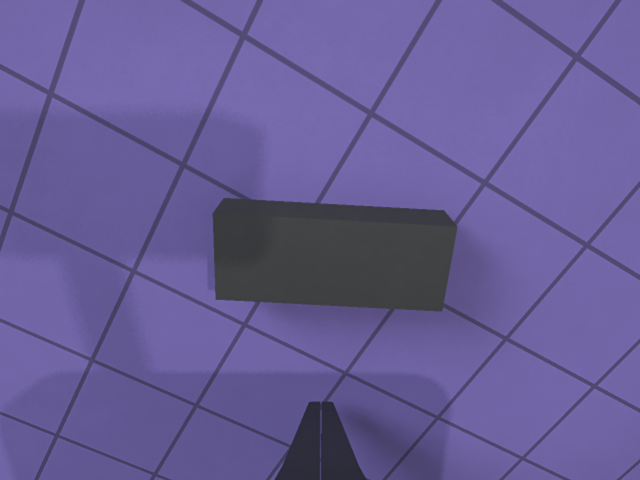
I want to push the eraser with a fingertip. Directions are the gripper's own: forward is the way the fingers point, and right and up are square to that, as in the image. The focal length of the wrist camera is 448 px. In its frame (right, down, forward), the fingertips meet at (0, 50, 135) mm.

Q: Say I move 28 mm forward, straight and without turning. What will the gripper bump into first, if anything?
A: The table

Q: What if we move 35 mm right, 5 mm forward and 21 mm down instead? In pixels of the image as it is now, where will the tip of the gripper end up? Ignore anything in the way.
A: (426, 445)
